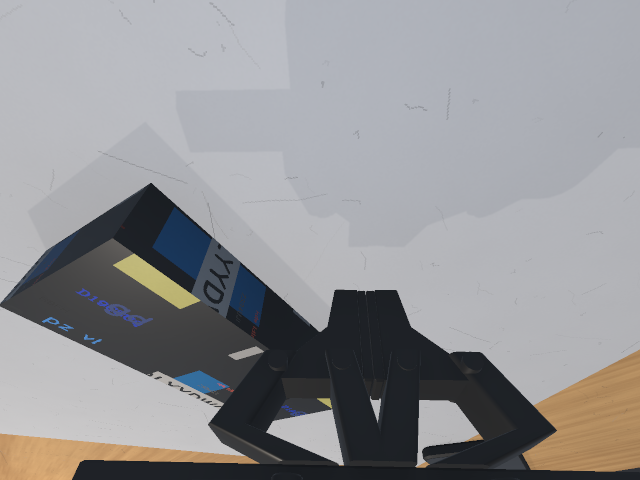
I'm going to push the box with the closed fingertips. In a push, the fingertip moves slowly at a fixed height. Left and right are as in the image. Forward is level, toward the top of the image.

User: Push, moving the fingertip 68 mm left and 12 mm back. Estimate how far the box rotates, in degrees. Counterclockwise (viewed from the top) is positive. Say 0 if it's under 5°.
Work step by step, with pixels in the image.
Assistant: The push goes from [364, 302] to [154, 320].
In the image, it goes mostly left.
The center of mass is at [216, 337]. Projected to the push's height, it's at [212, 351].
The push's line passes above the center of mass.
Pushing left, above the center of mass, turns it counterclockwise.
Answer: 36

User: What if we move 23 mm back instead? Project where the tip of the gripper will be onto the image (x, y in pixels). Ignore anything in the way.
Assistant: [358, 341]

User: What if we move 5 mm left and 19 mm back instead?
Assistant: [344, 334]

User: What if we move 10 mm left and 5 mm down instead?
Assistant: [330, 289]
